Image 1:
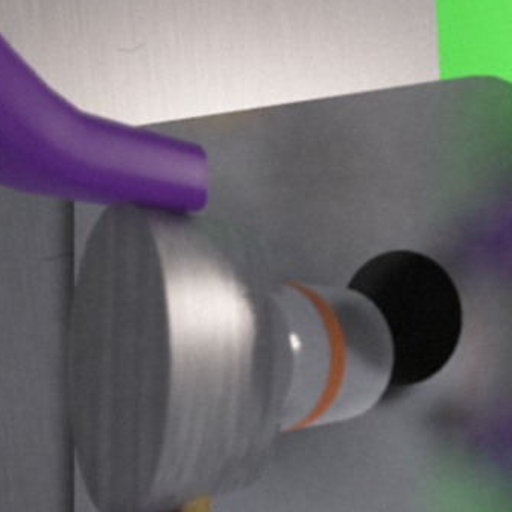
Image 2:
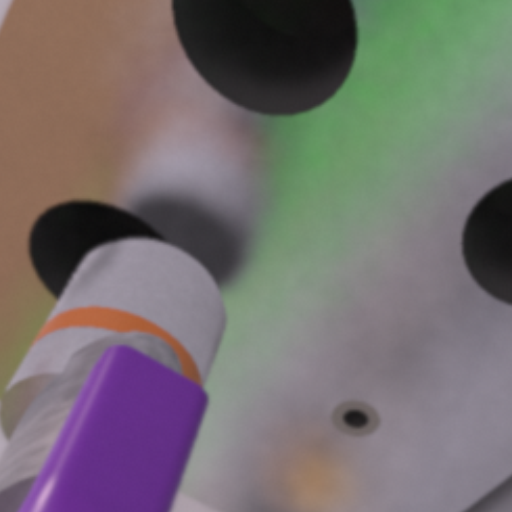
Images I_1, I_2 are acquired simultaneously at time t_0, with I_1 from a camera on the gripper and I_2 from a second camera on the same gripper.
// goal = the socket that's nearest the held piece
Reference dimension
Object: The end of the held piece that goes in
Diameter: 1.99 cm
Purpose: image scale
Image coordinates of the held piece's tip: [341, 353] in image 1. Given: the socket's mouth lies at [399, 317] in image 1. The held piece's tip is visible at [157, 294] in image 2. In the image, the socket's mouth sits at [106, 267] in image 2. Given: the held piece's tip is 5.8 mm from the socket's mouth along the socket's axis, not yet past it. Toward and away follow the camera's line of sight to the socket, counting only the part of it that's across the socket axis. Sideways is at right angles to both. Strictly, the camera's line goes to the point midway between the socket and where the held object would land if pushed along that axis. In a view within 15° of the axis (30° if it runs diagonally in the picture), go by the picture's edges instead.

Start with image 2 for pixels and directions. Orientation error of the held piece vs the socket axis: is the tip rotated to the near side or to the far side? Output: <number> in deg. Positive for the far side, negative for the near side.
-1

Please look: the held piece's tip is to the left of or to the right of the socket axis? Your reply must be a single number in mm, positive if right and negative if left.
+7.3

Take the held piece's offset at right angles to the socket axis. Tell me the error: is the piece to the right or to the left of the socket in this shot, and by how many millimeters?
To the right, 7.3 millimeters

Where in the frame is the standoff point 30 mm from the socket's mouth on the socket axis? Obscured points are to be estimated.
[27, 411]

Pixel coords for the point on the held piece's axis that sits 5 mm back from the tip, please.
[146, 317]

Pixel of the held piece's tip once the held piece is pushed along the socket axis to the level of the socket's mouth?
[168, 270]

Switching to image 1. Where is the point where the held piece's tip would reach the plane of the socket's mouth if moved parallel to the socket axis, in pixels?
[360, 351]
